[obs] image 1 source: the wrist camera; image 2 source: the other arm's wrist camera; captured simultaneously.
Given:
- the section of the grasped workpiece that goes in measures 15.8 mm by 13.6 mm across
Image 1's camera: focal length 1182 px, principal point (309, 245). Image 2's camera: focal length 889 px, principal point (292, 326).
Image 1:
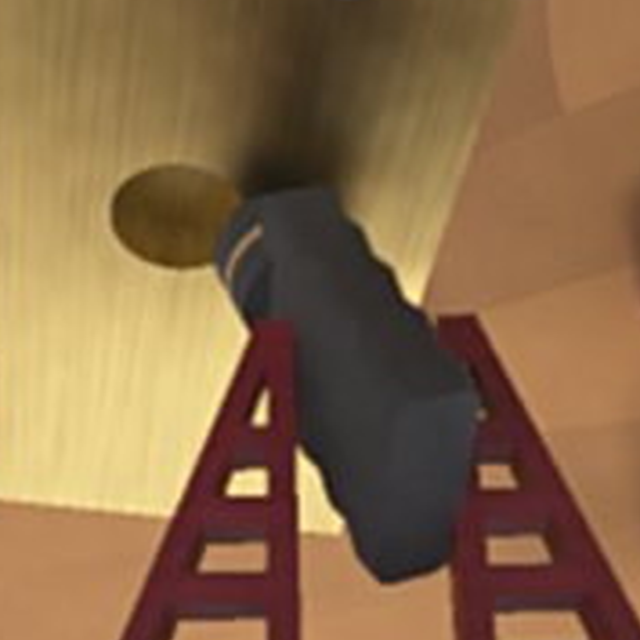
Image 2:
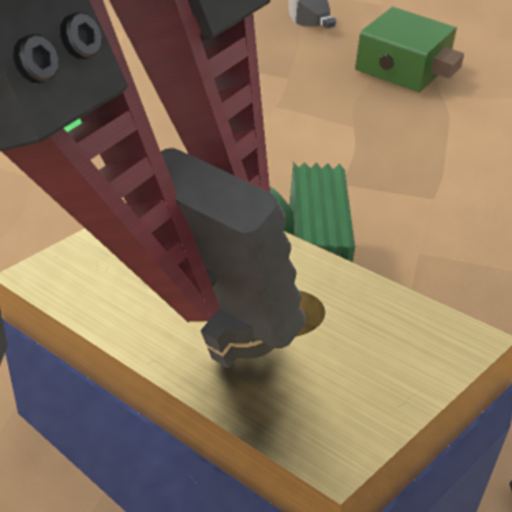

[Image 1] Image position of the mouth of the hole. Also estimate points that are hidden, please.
(178, 219)
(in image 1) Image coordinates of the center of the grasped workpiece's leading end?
(271, 244)
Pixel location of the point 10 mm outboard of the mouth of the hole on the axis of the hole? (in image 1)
(171, 281)
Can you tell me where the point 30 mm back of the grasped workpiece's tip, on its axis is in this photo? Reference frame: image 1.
(382, 423)
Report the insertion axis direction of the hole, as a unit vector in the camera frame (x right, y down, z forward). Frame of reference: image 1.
[-0.01, -0.66, 0.75]
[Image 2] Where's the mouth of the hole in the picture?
(285, 312)
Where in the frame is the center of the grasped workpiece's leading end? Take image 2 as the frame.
(250, 327)
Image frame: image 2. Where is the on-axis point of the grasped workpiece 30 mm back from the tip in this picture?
(218, 226)
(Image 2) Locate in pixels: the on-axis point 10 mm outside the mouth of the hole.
(283, 269)
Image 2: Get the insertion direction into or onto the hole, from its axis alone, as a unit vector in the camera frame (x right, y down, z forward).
[0.03, 0.78, 0.62]
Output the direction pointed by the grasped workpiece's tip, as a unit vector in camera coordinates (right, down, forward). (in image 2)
[0.12, 0.51, 0.85]
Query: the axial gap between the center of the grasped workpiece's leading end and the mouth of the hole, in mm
3 mm
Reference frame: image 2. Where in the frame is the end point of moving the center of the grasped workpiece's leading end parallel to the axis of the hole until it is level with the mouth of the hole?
(251, 341)
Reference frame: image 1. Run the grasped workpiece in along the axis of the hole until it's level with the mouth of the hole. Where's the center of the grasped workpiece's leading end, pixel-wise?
(272, 225)
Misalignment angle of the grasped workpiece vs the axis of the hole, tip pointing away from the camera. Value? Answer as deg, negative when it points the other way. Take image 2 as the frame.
20
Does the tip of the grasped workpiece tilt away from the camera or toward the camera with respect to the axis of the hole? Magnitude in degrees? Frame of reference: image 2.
Away, 20°
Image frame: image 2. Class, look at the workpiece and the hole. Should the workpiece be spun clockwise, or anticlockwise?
clockwise
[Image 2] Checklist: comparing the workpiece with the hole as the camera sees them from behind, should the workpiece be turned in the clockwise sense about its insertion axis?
Yes
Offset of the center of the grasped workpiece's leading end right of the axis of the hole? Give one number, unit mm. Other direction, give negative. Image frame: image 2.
-7
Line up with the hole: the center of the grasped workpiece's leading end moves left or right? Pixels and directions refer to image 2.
Right
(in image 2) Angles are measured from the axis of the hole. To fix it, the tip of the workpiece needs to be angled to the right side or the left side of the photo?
It needs to be angled to the left side.
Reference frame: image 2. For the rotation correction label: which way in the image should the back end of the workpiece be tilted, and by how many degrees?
Right, 6°
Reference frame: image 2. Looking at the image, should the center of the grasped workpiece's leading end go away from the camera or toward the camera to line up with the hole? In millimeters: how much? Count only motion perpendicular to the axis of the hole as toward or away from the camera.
Away, 8 mm
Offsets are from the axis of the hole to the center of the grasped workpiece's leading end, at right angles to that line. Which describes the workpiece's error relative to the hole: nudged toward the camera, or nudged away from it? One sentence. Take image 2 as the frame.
It's nudged toward the camera.
